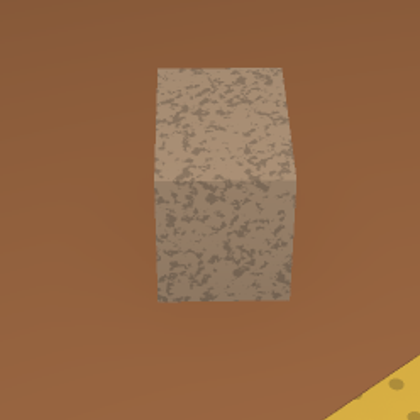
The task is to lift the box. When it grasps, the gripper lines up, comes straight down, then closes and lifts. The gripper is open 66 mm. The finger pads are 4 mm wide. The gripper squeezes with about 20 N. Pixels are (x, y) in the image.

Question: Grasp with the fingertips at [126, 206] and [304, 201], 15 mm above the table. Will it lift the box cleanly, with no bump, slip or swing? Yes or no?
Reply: Yes
